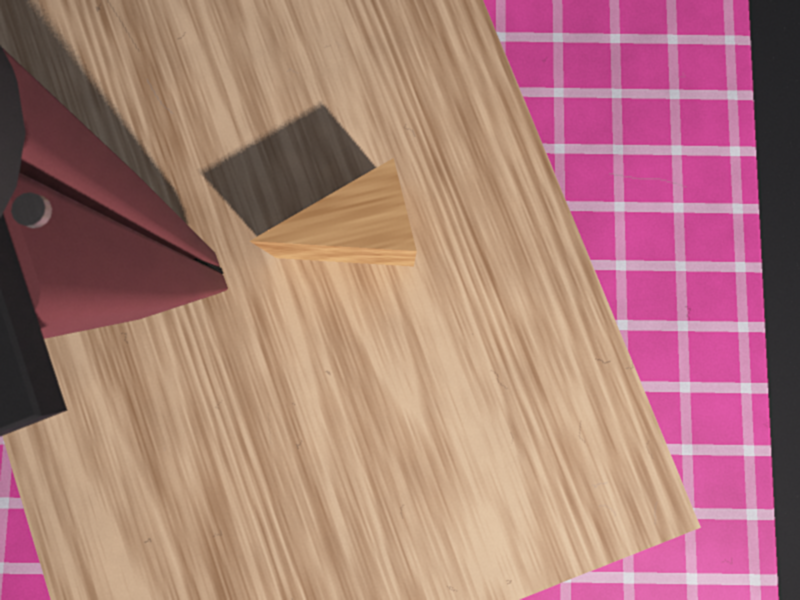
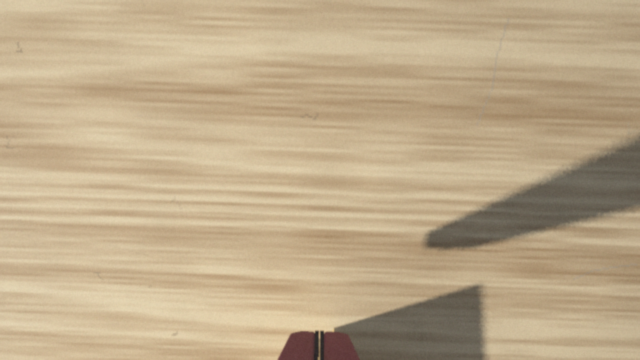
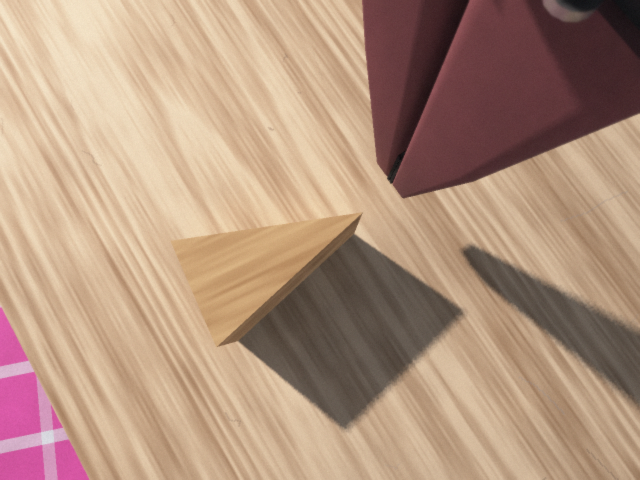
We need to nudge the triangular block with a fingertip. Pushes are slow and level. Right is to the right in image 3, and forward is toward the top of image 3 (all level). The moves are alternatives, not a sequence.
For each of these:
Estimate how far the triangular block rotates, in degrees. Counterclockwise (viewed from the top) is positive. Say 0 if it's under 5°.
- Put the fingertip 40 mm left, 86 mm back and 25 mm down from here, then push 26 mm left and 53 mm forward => -62
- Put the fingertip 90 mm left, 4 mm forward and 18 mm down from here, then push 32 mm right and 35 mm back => 28
